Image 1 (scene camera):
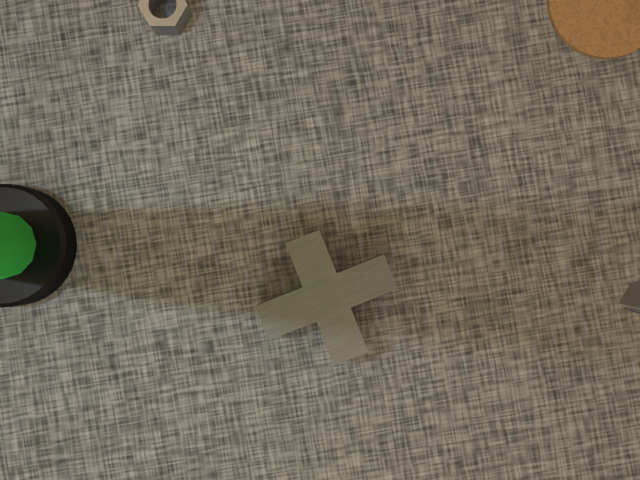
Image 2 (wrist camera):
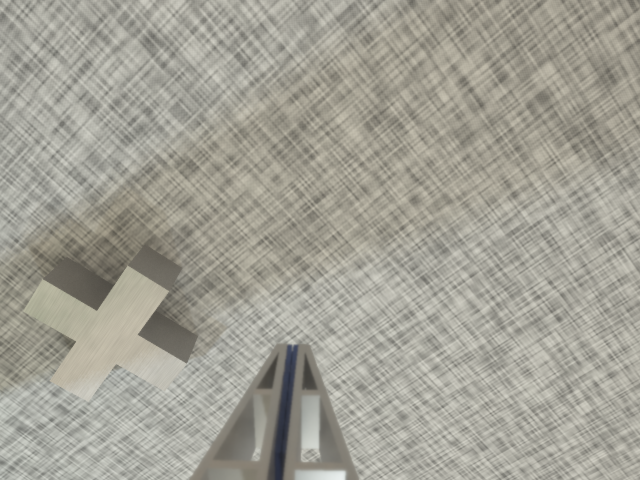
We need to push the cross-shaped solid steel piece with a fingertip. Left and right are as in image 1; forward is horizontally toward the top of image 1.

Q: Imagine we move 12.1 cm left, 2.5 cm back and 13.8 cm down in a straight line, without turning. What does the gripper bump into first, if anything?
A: The cross-shaped solid steel piece
